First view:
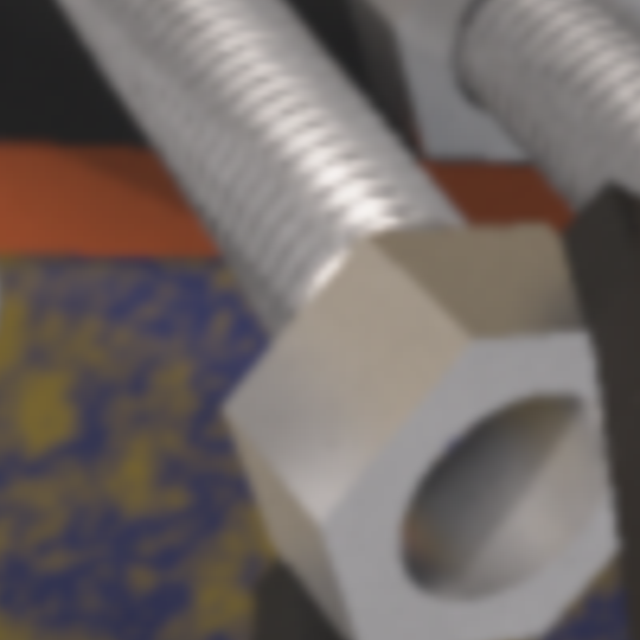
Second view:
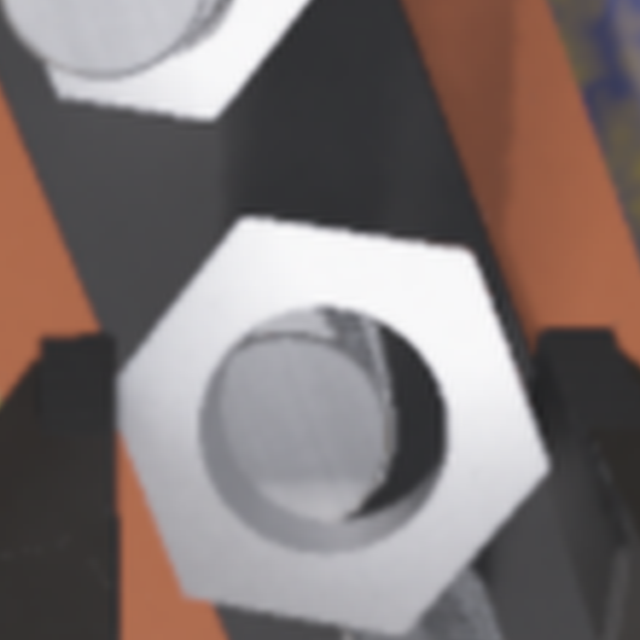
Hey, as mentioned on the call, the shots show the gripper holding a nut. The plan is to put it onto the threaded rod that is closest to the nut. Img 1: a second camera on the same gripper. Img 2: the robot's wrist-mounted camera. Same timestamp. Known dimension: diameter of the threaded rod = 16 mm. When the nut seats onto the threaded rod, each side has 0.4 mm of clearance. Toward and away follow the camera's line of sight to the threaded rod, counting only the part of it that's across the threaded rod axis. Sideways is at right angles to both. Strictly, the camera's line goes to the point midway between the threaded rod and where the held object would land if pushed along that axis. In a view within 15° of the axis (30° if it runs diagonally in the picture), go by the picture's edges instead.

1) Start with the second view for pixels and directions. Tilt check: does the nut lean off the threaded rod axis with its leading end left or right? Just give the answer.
right
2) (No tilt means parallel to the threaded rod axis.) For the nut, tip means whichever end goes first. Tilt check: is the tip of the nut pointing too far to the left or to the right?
right
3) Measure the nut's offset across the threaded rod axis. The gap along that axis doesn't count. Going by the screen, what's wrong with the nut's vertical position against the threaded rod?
It's high
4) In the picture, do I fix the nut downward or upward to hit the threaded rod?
Fix it downward in the picture.
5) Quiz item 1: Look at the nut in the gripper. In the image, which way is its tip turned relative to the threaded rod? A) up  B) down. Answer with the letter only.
B
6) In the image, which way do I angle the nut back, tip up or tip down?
Tip up
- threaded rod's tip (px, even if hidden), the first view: (397, 321)
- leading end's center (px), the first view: (404, 387)
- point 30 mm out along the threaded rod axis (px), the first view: (598, 602)
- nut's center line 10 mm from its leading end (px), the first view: (480, 468)
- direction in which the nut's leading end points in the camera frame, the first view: [-0.46, -0.58, 0.67]
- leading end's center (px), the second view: (336, 407)
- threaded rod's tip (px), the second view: (287, 434)
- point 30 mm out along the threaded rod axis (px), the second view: (281, 546)
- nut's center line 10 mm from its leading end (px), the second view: (327, 423)
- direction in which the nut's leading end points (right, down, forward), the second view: [0.17, -0.14, 0.98]
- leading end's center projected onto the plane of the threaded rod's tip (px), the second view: (336, 401)
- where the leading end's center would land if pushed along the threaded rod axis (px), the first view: (393, 372)
